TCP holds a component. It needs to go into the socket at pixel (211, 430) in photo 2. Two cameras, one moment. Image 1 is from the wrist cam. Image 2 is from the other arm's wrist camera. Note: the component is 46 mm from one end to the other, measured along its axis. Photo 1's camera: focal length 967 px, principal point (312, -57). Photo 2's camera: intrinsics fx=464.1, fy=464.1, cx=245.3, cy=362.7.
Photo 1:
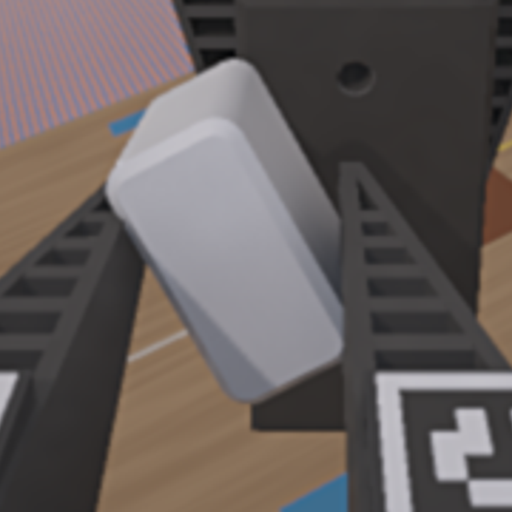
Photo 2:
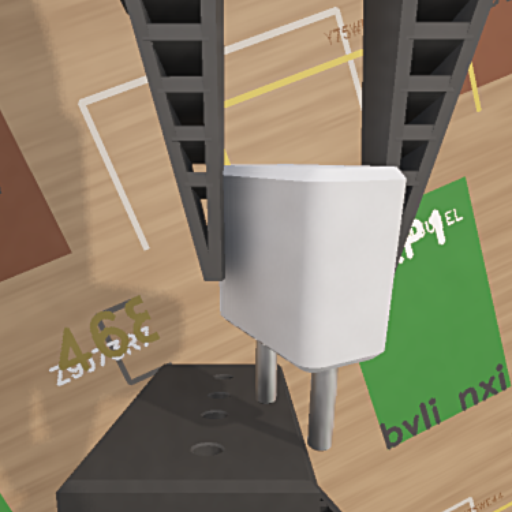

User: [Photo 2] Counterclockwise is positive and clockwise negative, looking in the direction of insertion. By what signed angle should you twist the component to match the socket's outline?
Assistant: -28°
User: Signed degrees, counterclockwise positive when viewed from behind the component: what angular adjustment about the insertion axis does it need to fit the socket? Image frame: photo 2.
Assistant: -28
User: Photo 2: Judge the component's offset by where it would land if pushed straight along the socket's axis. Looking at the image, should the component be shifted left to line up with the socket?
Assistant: Yes
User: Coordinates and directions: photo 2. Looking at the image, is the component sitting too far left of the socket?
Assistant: No
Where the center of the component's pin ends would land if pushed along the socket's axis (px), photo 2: (290, 431)
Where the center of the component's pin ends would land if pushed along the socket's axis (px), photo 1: (257, 126)
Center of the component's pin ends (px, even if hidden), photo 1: (256, 133)
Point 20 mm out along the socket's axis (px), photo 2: (209, 329)
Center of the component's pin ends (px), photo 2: (290, 421)
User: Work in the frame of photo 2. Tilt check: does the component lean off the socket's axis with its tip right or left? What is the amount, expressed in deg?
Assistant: 0°
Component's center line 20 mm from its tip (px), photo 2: (294, 323)
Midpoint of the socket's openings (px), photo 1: (354, 131)
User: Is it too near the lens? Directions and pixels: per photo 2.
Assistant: Yes
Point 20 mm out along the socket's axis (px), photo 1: (360, 206)
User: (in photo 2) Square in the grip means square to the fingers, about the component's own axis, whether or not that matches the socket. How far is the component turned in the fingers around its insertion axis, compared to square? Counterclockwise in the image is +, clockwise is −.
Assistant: 28°
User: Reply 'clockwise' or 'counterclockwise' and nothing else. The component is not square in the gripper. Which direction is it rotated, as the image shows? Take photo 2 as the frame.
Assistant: counterclockwise
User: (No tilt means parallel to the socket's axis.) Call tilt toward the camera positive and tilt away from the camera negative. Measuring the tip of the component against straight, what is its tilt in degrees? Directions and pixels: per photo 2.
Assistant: -12°
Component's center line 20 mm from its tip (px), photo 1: (247, 181)
